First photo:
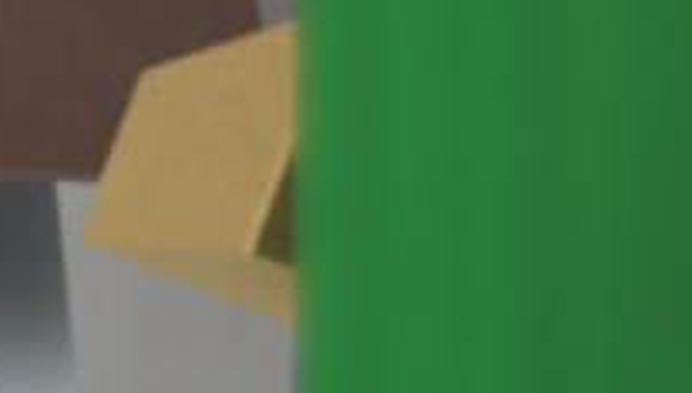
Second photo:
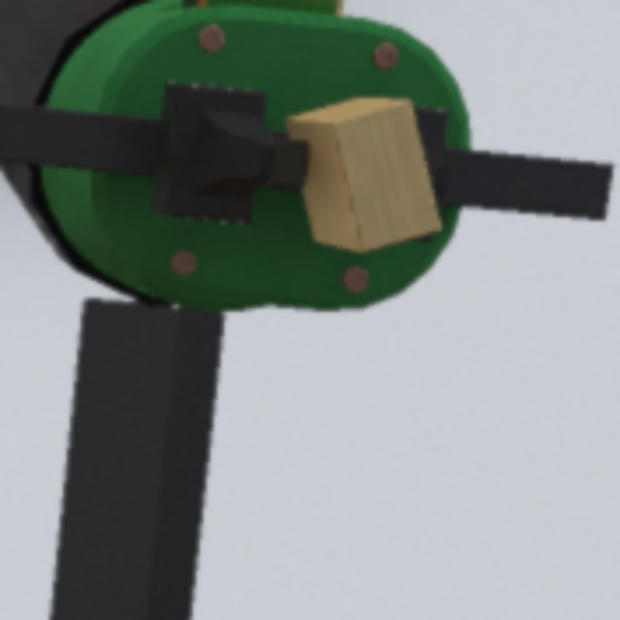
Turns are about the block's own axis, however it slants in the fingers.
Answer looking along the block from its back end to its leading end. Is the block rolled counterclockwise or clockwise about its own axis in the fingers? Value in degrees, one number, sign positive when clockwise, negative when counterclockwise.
22
